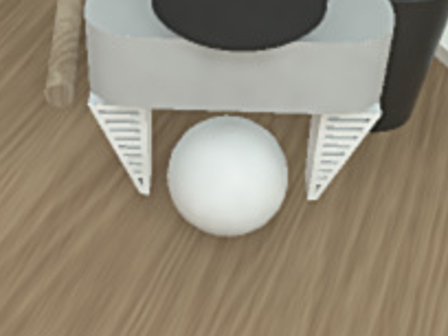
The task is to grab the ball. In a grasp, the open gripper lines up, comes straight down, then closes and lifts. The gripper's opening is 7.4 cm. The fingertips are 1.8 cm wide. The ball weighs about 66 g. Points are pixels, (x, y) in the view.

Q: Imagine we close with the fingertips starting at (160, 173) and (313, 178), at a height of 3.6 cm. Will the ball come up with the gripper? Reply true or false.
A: true
